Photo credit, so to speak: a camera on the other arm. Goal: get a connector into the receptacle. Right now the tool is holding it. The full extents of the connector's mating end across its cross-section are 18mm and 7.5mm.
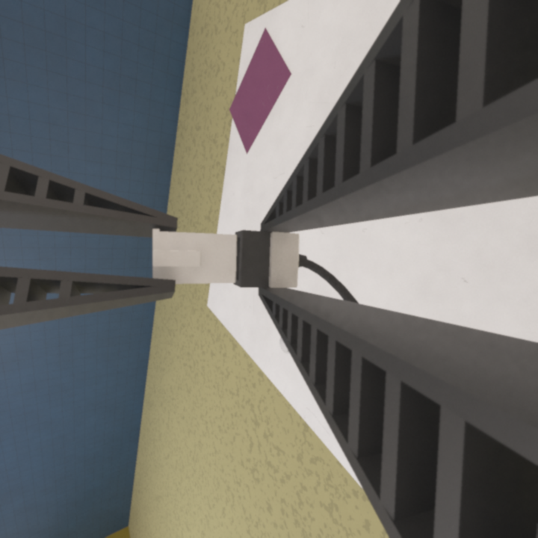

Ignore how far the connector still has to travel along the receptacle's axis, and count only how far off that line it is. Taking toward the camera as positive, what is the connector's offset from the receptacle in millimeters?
13 mm

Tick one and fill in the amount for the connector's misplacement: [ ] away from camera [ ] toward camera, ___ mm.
Toward camera, 13 mm

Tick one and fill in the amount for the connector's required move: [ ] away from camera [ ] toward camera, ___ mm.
Away from camera, 13 mm
